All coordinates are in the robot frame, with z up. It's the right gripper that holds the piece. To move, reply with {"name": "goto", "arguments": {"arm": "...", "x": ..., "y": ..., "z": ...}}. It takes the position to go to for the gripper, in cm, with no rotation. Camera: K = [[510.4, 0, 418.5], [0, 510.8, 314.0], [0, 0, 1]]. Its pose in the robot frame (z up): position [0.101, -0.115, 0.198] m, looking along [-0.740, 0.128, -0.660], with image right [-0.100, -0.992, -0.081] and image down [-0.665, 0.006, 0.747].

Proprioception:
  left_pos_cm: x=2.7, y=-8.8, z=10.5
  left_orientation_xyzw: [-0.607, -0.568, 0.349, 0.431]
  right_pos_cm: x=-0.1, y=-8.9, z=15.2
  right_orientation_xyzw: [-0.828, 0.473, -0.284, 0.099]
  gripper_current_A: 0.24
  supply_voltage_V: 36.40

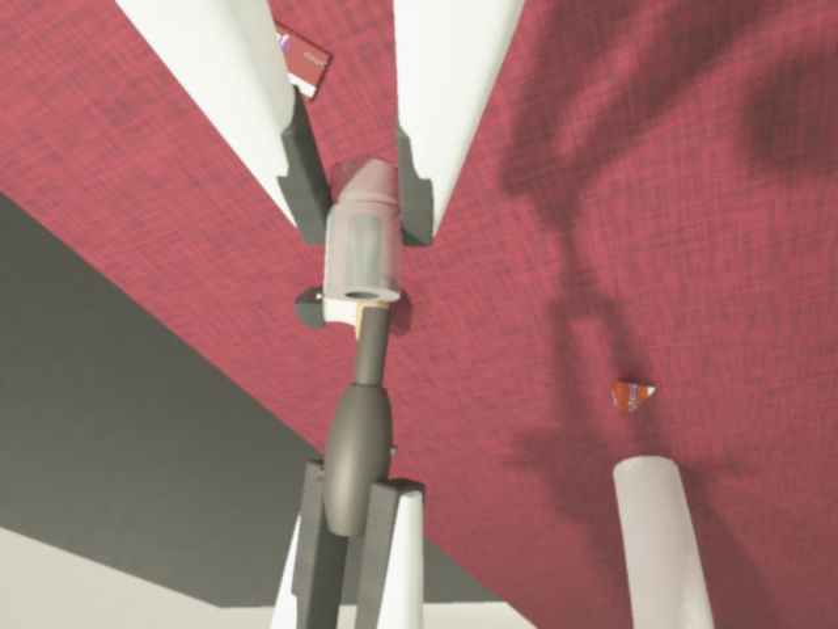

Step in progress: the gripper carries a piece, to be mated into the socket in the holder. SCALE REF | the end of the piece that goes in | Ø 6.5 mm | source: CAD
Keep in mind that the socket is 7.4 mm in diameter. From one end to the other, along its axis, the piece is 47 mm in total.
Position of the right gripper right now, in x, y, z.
x=-0.1, y=-8.9, z=15.2

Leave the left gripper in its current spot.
{"name": "goto", "arguments": {"arm": "left", "x": 2.7, "y": -8.8, "z": 10.5}}
